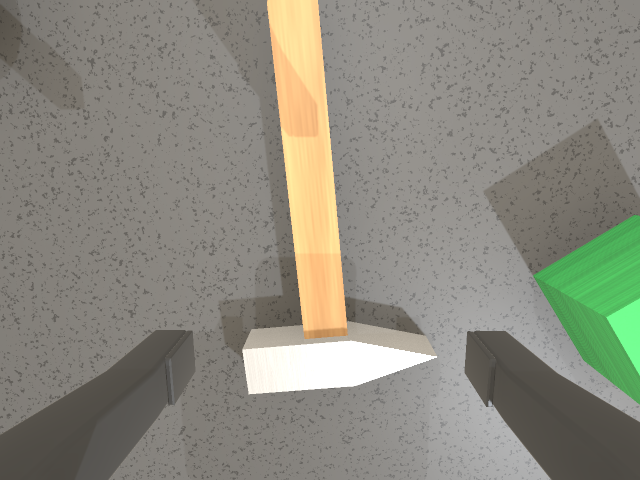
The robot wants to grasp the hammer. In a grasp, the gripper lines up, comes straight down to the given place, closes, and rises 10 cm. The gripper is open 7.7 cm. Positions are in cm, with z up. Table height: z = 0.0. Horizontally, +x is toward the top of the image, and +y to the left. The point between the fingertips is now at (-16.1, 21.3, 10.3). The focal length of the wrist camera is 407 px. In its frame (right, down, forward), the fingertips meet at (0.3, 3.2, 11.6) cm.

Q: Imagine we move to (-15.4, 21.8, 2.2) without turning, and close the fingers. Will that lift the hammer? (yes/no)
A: no

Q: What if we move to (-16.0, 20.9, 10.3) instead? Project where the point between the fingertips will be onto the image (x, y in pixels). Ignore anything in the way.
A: (340, 348)

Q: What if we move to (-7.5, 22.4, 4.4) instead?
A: (299, 75)

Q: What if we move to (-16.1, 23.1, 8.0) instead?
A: (275, 320)

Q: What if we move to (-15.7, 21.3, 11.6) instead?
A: (329, 362)
